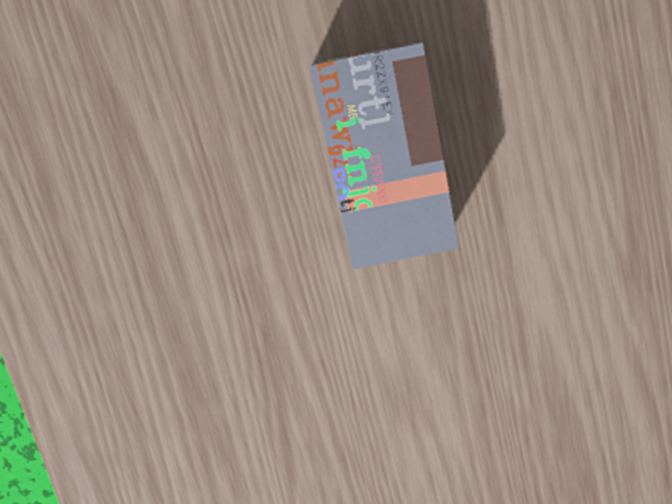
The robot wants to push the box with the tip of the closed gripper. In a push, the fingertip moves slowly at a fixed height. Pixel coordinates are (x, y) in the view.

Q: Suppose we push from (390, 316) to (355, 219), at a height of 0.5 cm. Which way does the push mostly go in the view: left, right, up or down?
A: up

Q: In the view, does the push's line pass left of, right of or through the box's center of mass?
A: Left of it

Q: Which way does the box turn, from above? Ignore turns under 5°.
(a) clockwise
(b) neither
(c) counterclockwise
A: a
